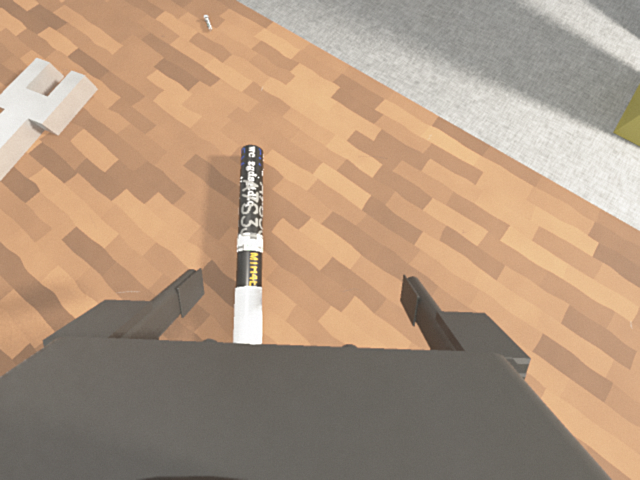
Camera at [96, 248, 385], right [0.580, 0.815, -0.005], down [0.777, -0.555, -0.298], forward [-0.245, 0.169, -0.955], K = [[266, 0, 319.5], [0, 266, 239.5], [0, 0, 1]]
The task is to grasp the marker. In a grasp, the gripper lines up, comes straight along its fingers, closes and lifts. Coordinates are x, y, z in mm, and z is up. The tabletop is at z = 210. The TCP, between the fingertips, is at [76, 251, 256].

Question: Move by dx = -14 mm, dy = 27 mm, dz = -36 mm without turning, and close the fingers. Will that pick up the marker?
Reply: No.

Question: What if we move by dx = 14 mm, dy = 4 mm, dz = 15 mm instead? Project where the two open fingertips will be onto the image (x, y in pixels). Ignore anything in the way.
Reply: [213, 297] and [442, 305]

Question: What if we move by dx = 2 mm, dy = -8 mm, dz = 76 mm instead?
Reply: [16, 254] and [485, 270]

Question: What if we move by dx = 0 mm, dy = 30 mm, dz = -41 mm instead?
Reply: [271, 263] and [418, 268]

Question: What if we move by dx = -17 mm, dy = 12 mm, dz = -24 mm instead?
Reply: [225, 252] and [387, 257]
